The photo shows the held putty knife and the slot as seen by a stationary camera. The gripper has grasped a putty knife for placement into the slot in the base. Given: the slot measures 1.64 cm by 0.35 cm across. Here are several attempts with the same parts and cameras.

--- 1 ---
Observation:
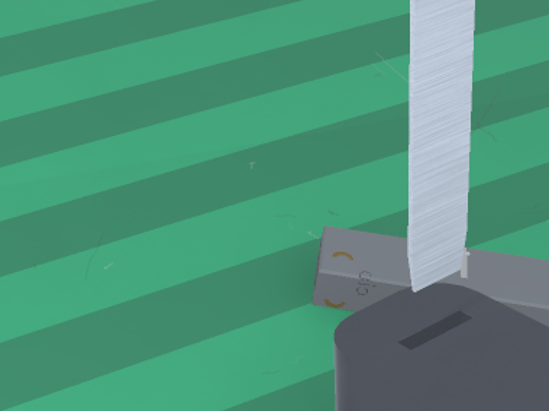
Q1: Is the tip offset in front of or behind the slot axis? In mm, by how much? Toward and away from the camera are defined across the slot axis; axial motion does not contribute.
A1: 0.0 mm
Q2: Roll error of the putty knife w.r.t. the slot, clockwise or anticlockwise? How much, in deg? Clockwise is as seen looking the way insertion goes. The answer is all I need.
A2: 0°
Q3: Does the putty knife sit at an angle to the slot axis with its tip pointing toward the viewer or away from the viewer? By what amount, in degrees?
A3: 0°
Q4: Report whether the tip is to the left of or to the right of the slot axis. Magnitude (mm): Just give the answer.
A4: 0.0 mm
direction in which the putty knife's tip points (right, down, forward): [0.12, 0.86, 0.50]

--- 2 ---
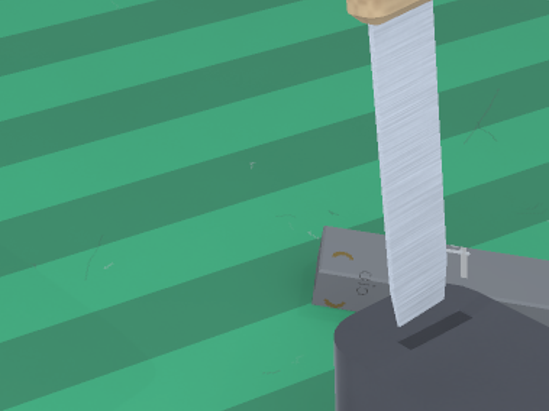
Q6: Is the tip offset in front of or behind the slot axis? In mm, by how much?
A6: 7.0 mm in front
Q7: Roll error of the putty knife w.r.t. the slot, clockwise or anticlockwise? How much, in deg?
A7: 3° anticlockwise
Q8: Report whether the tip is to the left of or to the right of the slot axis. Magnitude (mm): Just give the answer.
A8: 2.7 mm left
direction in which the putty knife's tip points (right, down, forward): [0.19, 0.86, 0.48]

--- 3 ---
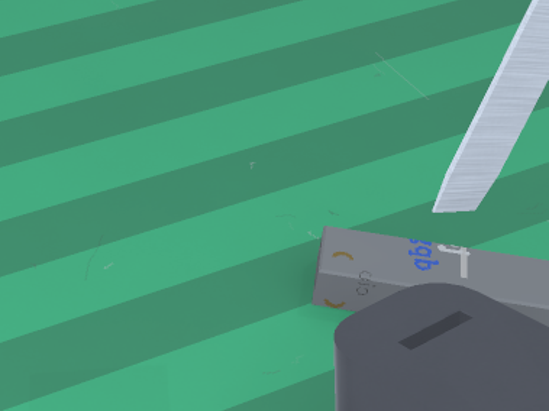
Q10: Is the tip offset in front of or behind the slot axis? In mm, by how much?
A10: 6.6 mm behind
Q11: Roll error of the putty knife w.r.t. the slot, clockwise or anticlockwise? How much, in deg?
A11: 1° clockwise
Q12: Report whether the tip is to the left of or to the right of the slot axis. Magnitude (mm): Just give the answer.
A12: 2.7 mm right
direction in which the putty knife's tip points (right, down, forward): [-0.28, 0.82, 0.50]

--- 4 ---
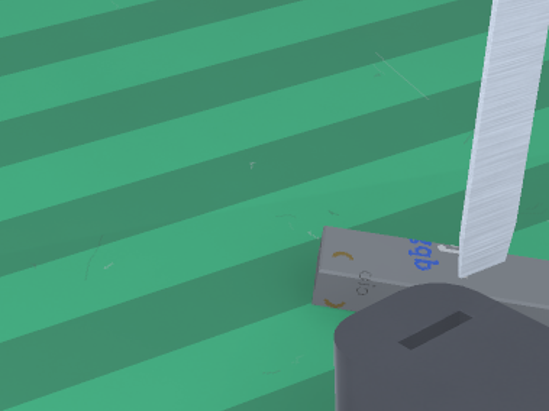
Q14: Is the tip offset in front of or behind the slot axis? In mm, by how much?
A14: 4.1 mm behind
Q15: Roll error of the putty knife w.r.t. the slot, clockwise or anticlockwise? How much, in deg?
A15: 0°
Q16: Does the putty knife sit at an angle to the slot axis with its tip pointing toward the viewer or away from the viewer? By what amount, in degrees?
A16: 3° toward
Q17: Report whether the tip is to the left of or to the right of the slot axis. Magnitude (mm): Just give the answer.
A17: 8.1 mm right
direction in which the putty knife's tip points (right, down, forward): [0.02, 0.87, 0.49]

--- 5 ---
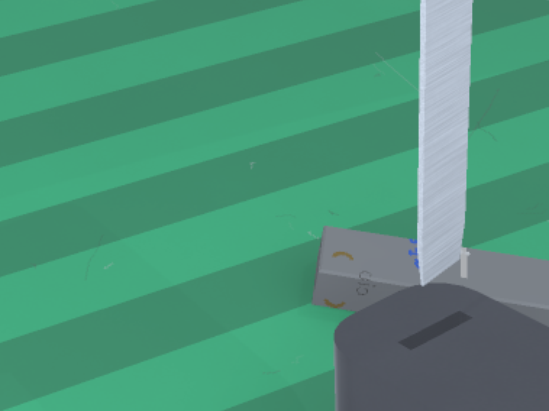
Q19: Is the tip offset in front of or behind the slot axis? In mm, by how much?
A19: 0.7 mm behind
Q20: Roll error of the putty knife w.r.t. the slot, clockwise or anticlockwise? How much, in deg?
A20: 11° anticlockwise
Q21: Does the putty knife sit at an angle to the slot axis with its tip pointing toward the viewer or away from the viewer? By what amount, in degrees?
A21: 0°
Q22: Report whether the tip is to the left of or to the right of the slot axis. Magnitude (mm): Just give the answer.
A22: 0.6 mm right
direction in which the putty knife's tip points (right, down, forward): [0.12, 0.86, 0.50]

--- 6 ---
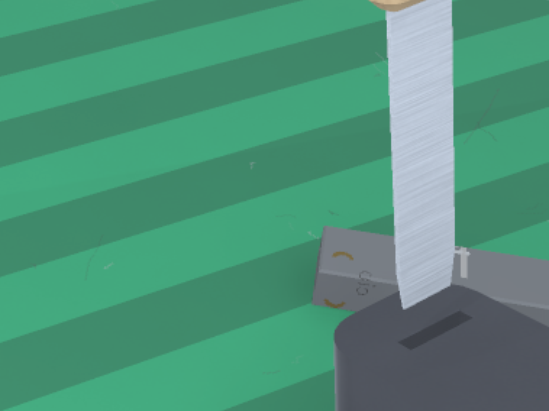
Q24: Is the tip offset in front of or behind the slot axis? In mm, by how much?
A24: 0.4 mm in front
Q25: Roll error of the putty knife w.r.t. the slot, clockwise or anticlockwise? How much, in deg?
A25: 0°
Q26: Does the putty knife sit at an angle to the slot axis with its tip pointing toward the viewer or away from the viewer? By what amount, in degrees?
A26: 0°
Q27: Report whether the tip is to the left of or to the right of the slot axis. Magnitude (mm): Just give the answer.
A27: 1.8 mm left
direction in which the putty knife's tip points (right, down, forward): [0.15, 0.86, 0.49]

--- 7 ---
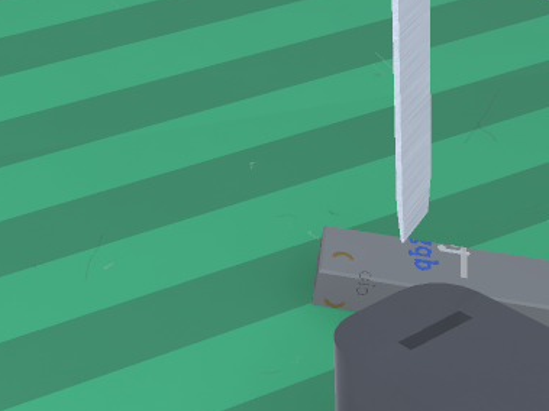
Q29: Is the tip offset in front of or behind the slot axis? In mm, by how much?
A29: 0.2 mm behind
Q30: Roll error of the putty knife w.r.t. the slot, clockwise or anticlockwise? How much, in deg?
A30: 24° anticlockwise
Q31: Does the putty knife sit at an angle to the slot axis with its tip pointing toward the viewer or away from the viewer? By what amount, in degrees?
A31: 1° away
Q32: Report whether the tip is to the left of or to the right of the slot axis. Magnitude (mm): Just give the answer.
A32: 4.1 mm left
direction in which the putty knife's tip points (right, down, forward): [0.15, 0.85, 0.51]

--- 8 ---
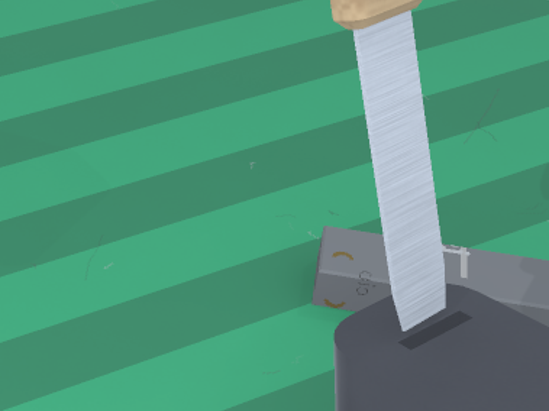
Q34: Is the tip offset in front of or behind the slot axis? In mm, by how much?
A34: 0.1 mm behind
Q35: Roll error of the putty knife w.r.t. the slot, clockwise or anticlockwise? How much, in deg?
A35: 6° anticlockwise
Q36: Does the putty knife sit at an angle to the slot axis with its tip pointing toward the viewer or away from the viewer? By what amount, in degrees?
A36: 8° toward
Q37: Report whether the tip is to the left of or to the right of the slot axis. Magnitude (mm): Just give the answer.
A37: 2.2 mm left
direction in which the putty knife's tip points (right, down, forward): [0.22, 0.92, 0.33]
